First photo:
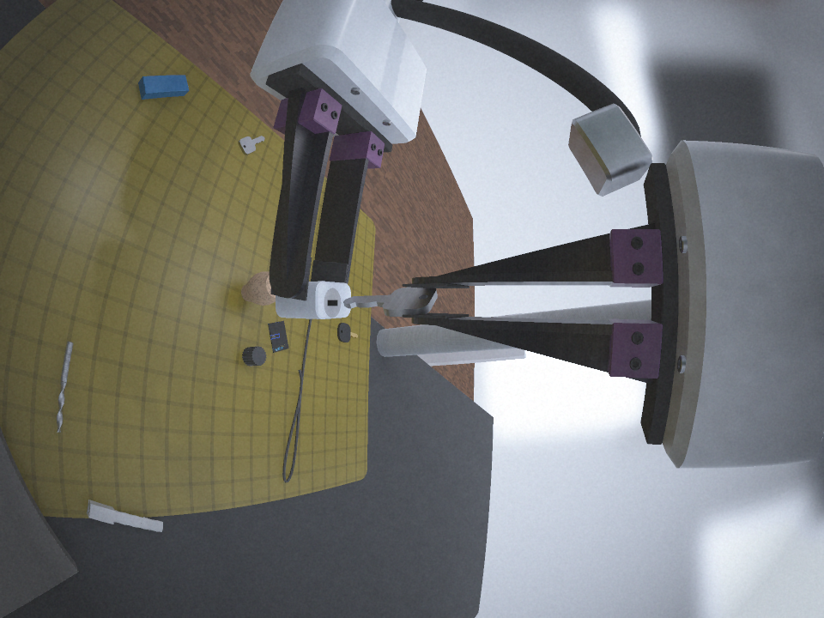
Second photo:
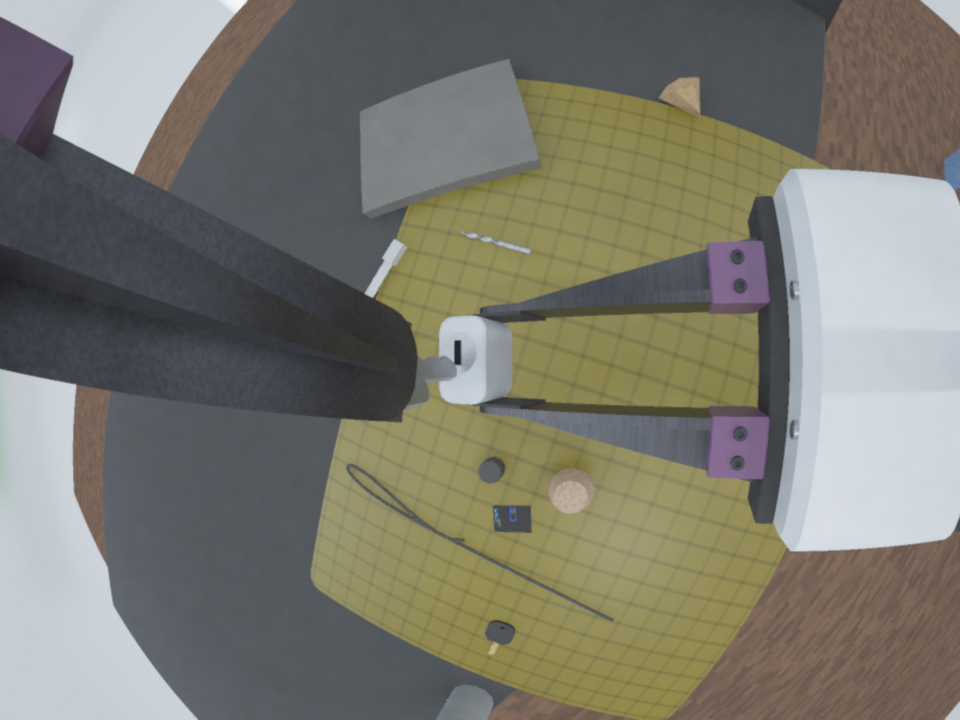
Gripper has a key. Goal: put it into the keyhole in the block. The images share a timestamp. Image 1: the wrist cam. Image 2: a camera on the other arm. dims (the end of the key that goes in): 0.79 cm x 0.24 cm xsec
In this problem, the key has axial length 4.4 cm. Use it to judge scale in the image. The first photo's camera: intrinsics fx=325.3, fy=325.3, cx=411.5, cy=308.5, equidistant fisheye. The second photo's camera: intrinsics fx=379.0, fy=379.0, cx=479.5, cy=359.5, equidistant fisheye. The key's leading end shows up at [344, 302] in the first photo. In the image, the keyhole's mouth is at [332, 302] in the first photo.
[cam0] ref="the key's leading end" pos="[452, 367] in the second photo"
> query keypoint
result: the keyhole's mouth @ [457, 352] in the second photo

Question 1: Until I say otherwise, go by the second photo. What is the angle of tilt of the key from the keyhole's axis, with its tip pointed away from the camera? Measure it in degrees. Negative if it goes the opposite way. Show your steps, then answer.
If it were straight, the key would be seen about 28° from end-on
It's seen about 26° from end-on
Its tail end leans 28 - 26 = 2° closer to the camera, so its tip points farther from the camera
So: 2
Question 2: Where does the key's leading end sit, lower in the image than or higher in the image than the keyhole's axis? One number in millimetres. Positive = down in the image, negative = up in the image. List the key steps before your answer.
Tip at [452, 367], keyhole at [457, 352]
Gap along the axis ≈ 3.8 mm
Pushed straight in, it lands at [457, 367]
Its miss has a component of 14.4 px down in the image
Scale that way ≈ 3.03 px/mm
Offset = 14.4 / 3.03 = 4.8 mm
So: 4.8
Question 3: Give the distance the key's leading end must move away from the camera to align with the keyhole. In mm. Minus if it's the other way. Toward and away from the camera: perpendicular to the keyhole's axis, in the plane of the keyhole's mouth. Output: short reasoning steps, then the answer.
The second photo: tip at [452, 367], keyhole at [457, 352]
The first photo: tip at [344, 302], keyhole at [332, 302]
Let g be the gap along the axis, d the offset away from the second photo's camera, and s the offset downward in the second photo
s ≈ 4.7 mm
In the second photo it looks 1.5 mm out along the axis: 0.46 g + 0.89 d - 0.04 s = 1.5
In the first photo it looks 5.9 mm out along the axis: 0.81 g + 0.01 d + 0.58 s = 5.9
Solving: g = 3.9 mm, d = -0.1 mm
So: 0.1
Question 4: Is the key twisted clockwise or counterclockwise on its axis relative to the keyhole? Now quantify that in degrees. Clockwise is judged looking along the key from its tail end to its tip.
28° counterclockwise
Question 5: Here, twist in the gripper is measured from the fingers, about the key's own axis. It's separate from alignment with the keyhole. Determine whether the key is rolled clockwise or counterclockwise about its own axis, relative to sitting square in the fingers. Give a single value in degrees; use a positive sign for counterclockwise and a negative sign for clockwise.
28
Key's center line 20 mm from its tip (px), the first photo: [382, 301]
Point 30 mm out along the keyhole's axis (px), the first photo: [390, 303]
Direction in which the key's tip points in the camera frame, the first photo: [-0.93, 0.01, 0.37]
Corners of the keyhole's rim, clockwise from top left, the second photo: [453, 340], [461, 340], [461, 365], [453, 365]
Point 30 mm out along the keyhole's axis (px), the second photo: [404, 350]
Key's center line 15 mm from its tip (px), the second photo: [429, 368]
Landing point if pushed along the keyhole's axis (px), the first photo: [338, 302]
